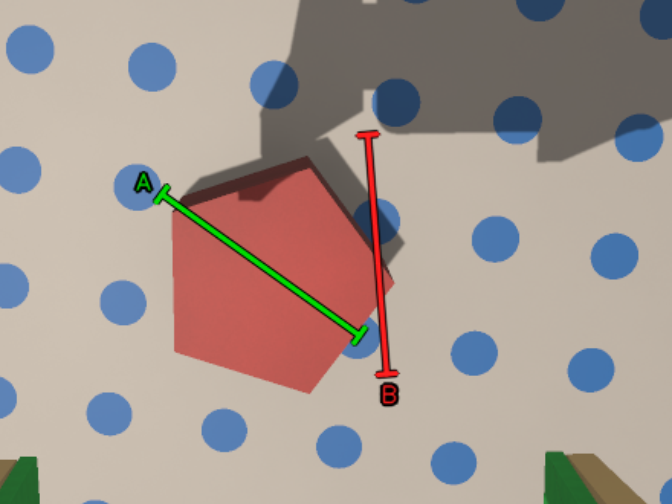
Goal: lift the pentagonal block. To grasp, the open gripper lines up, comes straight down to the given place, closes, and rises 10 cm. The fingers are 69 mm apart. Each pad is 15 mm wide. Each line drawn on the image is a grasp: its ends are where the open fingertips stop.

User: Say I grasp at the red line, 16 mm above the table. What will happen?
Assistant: A finger catches its edge, and pushes it aside.
